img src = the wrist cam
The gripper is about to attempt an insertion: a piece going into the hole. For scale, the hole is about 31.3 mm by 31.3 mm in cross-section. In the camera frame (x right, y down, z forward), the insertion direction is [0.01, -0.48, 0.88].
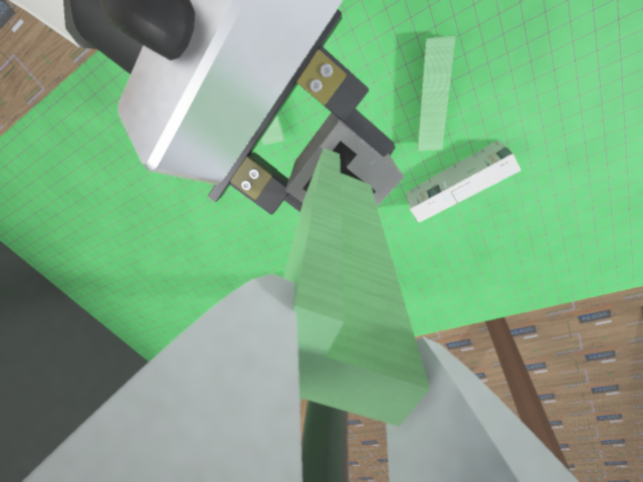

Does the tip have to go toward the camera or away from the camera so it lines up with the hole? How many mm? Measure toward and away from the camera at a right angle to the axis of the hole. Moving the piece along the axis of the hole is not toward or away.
Away, 0.9 mm

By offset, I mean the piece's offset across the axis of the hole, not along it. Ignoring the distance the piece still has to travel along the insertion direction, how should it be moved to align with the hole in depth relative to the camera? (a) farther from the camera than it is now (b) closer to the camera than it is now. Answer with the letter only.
a

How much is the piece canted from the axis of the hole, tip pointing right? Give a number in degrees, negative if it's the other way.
1.6

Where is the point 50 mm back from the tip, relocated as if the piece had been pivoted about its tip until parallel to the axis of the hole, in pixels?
x=344, y=228

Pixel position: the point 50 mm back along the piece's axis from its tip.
x=340, y=226

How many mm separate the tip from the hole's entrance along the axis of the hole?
3.5 mm

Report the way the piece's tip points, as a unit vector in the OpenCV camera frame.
[0.04, -0.46, 0.89]

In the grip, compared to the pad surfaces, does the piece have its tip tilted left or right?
Right

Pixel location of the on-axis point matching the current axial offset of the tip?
x=344, y=186

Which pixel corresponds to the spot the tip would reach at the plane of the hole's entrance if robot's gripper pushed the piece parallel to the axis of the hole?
x=339, y=182

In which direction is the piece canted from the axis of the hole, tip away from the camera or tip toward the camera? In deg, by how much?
Away, 1.3°

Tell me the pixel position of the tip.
x=339, y=185

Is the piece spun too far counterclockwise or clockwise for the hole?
Counterclockwise

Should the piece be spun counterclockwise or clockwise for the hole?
Clockwise
